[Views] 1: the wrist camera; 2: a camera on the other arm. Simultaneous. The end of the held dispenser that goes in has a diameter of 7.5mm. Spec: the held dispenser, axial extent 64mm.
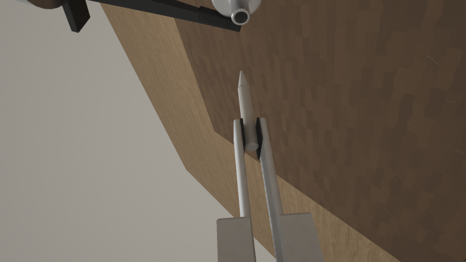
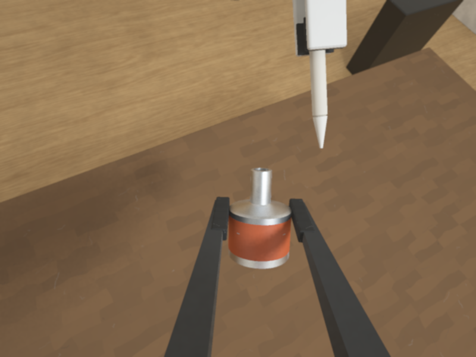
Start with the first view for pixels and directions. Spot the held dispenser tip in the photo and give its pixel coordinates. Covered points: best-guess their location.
[241, 71]

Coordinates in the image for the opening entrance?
[241, 17]

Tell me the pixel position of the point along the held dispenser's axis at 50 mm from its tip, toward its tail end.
[249, 128]

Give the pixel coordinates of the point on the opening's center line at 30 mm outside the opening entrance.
[245, 53]

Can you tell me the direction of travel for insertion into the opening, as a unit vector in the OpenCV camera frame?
[-0.07, -0.86, 0.50]

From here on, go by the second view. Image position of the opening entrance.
[261, 169]

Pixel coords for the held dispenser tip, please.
[321, 147]

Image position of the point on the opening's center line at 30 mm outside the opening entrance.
[263, 111]

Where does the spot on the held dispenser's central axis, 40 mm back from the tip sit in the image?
[317, 71]

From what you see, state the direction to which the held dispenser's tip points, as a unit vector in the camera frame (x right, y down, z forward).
[0.11, 0.97, 0.23]

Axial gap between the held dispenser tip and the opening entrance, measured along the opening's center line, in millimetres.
12 mm

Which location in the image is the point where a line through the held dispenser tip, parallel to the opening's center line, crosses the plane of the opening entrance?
[319, 168]

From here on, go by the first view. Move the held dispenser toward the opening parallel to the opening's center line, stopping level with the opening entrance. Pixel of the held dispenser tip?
[239, 59]

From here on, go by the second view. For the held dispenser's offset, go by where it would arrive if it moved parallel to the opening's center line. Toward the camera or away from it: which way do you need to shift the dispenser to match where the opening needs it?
Toward

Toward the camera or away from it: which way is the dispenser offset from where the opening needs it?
Away

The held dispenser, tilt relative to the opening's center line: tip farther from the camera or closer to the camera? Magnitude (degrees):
Farther, 3.3°

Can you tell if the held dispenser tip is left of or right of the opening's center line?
Right

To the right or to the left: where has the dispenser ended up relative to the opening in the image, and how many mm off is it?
To the right, 31 mm

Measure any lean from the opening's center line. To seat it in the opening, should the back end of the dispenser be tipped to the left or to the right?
right
